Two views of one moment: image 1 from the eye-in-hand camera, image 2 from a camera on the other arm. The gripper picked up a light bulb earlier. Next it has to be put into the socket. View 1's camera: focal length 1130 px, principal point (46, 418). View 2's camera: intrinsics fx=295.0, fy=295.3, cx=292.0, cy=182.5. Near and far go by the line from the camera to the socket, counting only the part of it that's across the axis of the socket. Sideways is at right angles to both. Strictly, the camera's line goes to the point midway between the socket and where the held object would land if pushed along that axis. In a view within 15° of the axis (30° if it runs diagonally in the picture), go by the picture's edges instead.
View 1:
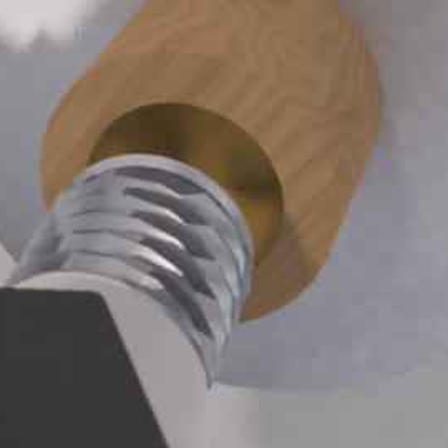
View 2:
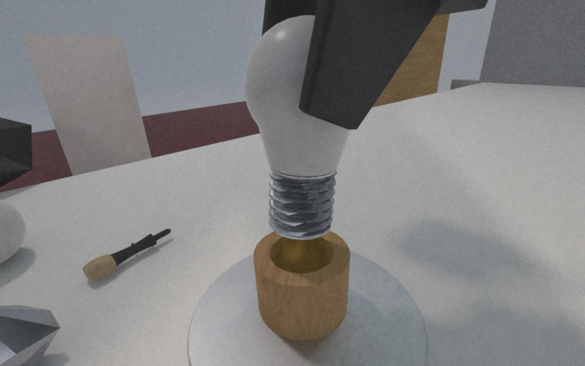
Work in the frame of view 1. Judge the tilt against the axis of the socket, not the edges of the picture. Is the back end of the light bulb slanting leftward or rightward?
It slants rightward.
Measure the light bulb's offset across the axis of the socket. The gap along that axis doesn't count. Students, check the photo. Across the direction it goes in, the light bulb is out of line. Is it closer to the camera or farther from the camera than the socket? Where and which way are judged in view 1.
Closer
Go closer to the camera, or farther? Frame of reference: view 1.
Farther.
